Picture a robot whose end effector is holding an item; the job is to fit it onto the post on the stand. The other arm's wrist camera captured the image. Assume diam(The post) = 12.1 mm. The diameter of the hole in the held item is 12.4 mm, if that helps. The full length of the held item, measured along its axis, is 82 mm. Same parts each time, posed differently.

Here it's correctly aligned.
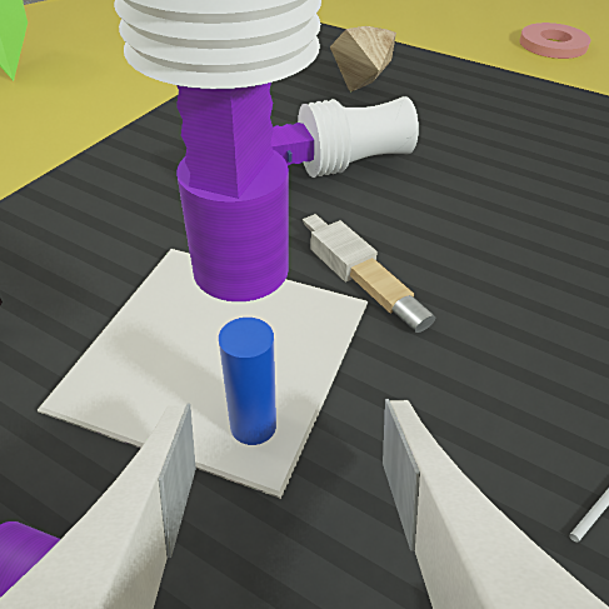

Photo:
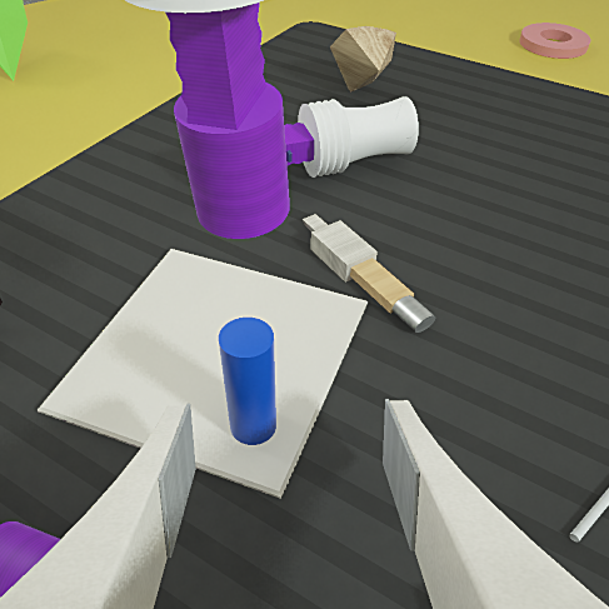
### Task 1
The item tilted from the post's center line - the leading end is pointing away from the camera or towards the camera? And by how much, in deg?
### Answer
away, 2°

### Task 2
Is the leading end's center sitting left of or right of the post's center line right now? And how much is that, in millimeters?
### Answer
right, 1.4 mm

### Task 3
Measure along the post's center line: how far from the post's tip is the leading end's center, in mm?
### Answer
24.8 mm

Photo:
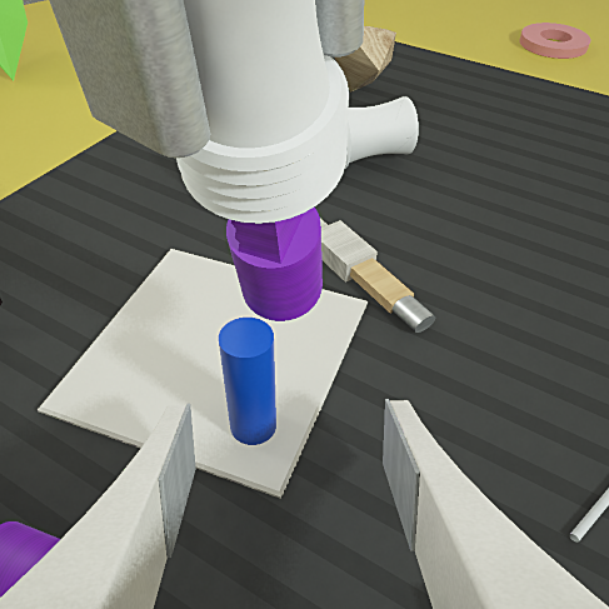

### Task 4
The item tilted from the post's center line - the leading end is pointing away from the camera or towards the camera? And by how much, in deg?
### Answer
away, 17°

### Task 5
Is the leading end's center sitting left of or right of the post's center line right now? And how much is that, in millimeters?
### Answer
right, 8.3 mm

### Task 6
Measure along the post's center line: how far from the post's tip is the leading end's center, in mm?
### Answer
3.9 mm

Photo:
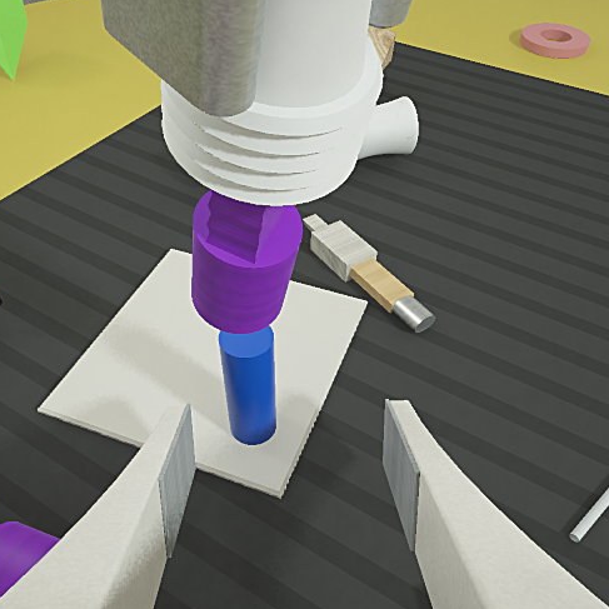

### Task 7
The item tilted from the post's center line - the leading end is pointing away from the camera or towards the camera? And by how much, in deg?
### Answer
away, 14°

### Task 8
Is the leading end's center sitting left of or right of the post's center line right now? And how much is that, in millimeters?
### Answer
left, 1.0 mm

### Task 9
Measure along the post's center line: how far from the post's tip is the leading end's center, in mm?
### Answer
13.4 mm

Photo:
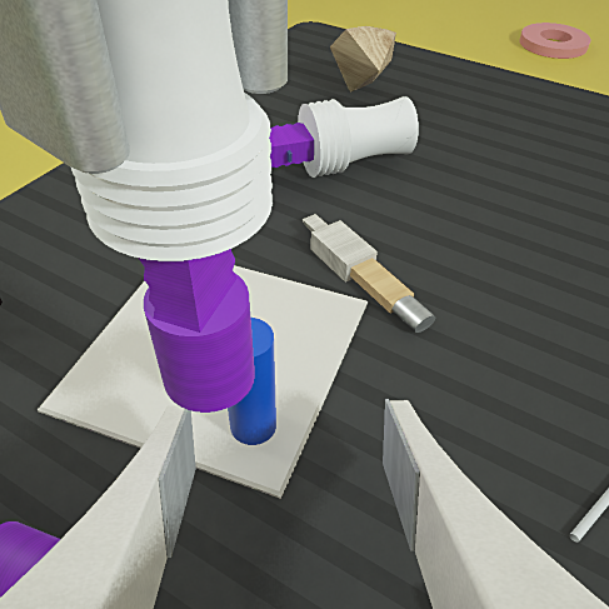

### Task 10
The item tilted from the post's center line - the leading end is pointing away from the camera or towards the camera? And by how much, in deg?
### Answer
0°

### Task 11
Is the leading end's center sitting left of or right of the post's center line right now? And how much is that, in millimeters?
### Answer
left, 8.5 mm

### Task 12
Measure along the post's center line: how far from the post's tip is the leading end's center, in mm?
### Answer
1.6 mm

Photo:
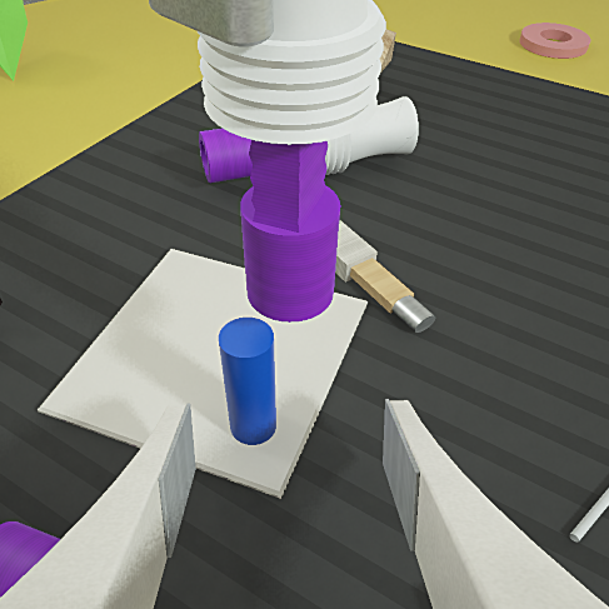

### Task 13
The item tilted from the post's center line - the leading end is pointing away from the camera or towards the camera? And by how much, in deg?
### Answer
0°

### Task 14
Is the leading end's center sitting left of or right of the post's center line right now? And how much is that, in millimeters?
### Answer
right, 9.7 mm

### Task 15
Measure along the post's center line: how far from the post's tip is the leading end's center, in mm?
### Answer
9.1 mm

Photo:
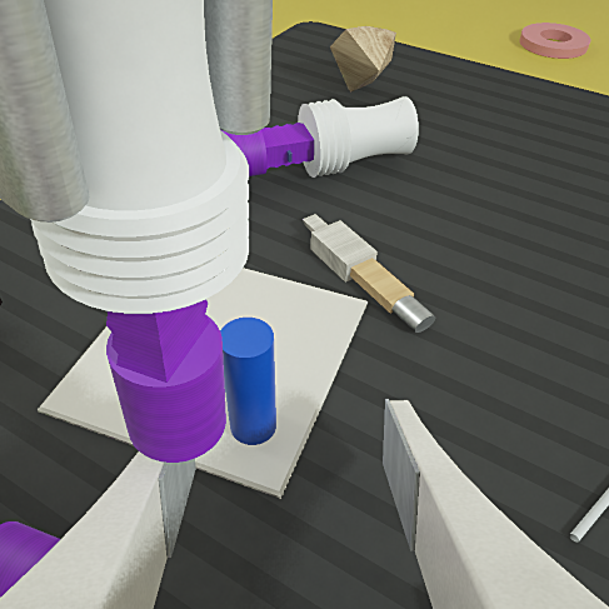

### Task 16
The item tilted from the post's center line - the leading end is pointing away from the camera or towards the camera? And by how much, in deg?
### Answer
towards, 1°

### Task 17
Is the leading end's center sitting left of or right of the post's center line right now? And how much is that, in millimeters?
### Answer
left, 16.0 mm

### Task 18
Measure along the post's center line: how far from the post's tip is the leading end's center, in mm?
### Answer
2.0 mm
